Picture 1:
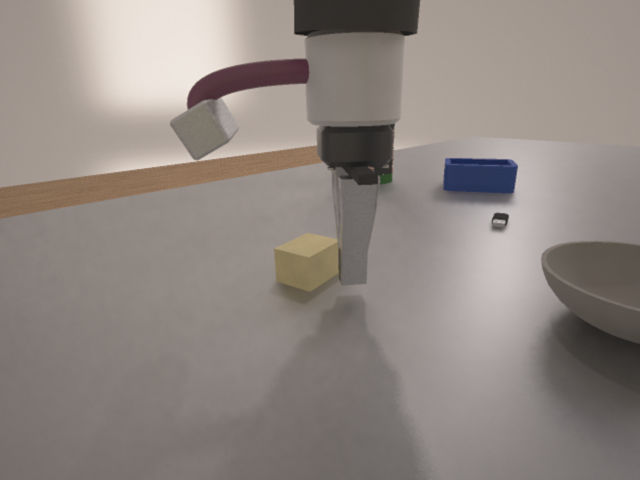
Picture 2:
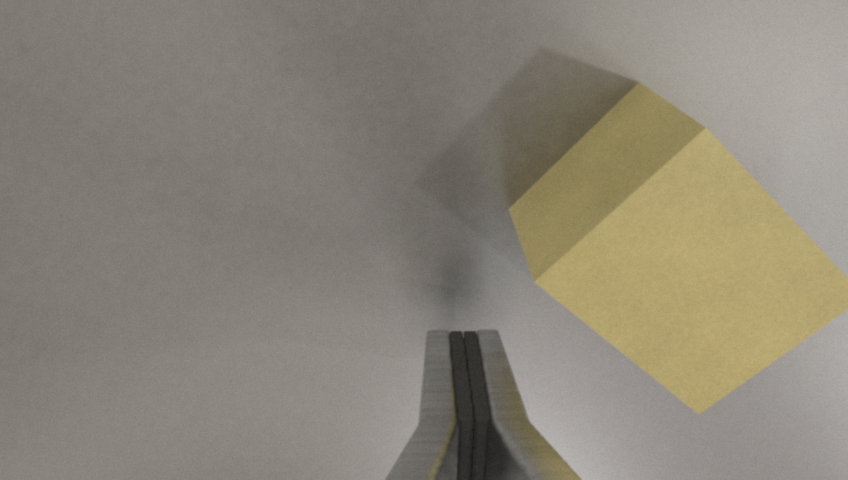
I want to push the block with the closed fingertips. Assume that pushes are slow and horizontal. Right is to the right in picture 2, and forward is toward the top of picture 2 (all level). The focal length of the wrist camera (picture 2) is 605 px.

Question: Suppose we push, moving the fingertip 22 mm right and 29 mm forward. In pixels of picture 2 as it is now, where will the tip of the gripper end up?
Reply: [587, 238]

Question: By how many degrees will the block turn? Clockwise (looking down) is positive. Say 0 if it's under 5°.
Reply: 32
